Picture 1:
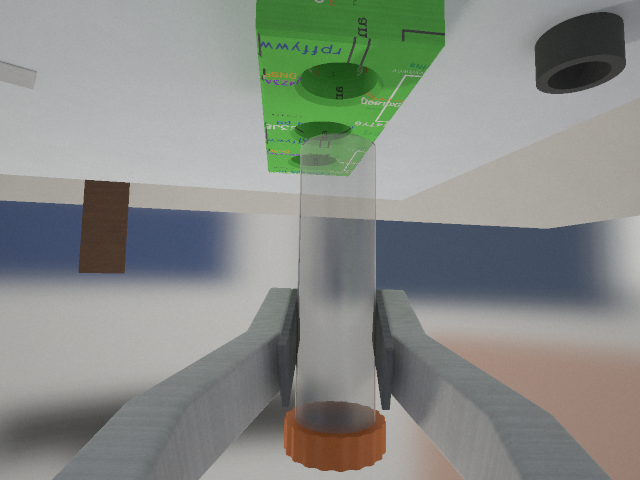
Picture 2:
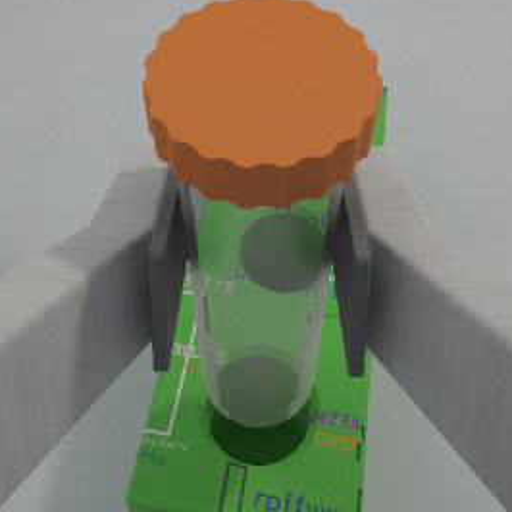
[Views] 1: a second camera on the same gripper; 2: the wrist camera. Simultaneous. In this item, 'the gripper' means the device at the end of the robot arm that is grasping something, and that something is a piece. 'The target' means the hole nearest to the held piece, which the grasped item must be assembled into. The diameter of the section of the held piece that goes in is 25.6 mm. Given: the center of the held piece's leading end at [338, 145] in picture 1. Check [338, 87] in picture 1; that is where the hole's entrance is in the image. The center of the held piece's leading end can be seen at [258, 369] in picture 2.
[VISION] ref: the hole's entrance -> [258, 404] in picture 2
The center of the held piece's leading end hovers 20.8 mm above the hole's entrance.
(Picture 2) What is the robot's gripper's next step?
It's lined up and straight, so slide it straight in.
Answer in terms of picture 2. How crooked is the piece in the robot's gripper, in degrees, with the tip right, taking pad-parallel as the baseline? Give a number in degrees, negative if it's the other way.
0
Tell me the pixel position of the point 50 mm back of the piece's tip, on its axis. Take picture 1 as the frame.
[336, 293]
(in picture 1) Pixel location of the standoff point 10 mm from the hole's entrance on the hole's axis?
[338, 115]
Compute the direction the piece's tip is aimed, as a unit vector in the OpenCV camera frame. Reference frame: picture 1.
[0.02, -1.00, 0.09]
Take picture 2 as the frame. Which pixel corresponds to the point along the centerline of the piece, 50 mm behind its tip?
[259, 255]
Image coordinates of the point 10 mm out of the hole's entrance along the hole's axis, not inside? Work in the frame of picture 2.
[258, 388]
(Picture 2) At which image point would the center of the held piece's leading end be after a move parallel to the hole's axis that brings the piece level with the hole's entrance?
[257, 404]
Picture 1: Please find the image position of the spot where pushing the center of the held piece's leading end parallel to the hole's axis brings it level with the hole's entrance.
[339, 87]
